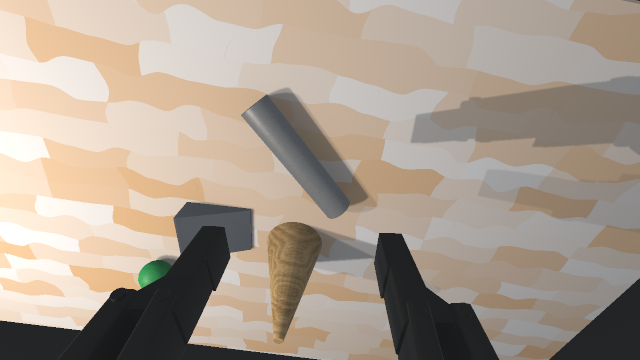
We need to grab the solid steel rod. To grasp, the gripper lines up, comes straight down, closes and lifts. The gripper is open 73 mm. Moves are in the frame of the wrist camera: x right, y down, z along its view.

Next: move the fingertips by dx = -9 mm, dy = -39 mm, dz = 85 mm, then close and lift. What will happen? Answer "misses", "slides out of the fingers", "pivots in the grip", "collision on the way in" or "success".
misses
